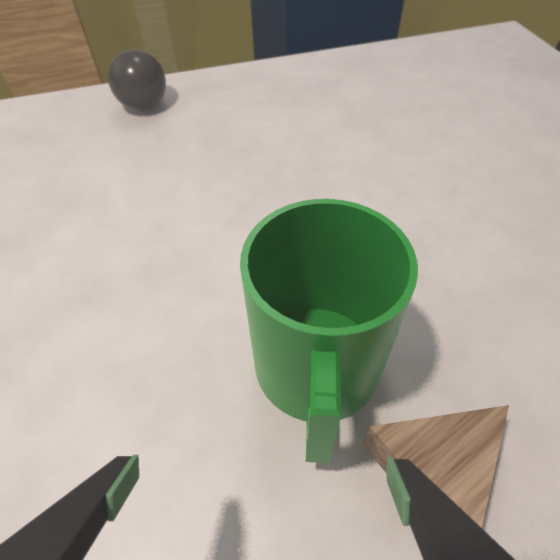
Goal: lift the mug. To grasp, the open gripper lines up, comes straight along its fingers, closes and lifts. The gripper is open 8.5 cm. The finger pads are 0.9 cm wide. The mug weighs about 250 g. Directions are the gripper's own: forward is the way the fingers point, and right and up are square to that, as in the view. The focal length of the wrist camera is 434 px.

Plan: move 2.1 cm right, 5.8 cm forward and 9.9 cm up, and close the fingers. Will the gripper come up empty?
Yes

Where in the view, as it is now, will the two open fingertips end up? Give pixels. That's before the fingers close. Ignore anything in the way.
(221, 186) and (412, 185)

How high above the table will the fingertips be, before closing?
12.5 cm
